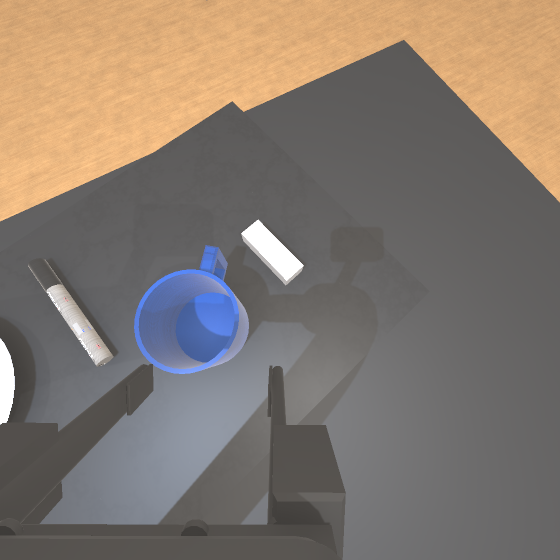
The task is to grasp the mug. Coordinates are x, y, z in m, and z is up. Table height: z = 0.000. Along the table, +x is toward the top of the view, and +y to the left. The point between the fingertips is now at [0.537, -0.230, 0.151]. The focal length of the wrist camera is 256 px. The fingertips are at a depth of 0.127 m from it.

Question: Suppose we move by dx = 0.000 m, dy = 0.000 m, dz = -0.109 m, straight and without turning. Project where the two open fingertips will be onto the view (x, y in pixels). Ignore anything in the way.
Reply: [208, 363] and [271, 363]

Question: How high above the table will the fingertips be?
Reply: 0.041 m

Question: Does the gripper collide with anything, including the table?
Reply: Yes.

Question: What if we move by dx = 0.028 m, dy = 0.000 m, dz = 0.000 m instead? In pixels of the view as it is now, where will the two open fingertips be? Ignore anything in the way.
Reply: [160, 320] and [269, 322]

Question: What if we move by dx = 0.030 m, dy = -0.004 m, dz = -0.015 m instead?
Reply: [177, 319] and [276, 320]

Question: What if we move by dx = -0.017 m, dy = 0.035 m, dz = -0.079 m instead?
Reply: [152, 388] and [226, 388]

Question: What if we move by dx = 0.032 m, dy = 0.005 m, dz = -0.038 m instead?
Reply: [177, 319] and [262, 320]
